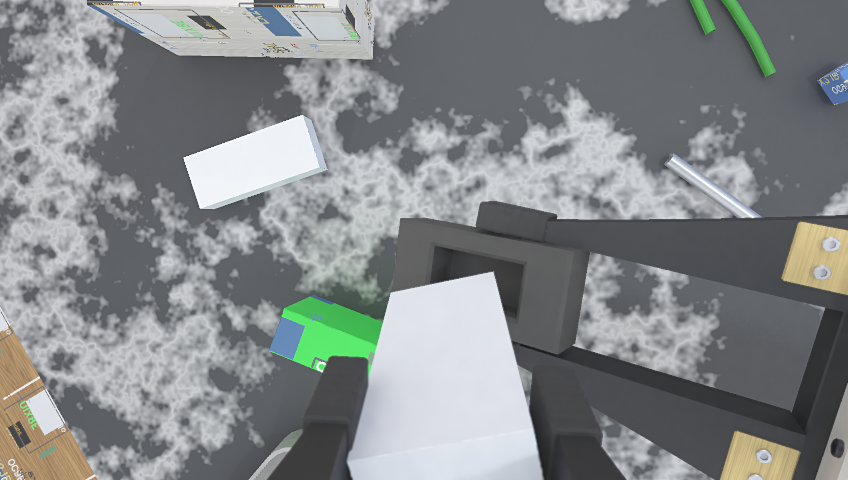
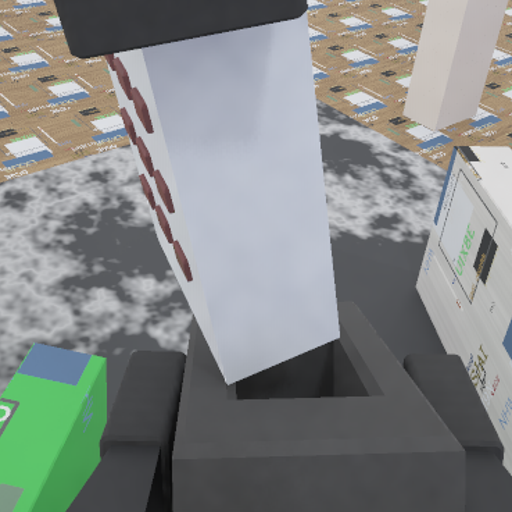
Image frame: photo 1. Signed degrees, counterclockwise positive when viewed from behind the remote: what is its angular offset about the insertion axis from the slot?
+17
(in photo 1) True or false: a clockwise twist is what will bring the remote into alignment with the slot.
True
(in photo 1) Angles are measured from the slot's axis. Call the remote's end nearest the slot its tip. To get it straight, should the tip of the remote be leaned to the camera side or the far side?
Lean it 27° to the camera side.
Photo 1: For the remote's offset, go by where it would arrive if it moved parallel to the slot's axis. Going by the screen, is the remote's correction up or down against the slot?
The correction is up on the screen.
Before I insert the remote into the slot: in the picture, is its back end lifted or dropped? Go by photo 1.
Dropped
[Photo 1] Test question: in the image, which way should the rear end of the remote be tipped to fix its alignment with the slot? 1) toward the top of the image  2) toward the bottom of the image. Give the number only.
1
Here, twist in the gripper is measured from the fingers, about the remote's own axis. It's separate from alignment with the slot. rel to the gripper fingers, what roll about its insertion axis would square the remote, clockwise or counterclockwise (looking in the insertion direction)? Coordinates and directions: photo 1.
clockwise
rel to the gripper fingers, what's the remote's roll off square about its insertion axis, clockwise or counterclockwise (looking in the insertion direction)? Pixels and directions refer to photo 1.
counterclockwise
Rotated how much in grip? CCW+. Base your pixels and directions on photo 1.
+15°
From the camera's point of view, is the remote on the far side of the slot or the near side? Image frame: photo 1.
The far side
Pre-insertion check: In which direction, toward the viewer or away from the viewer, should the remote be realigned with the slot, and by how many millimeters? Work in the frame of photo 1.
Toward the viewer, 5 mm
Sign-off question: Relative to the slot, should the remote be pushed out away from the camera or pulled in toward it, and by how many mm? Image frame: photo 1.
In toward the camera, 5 mm
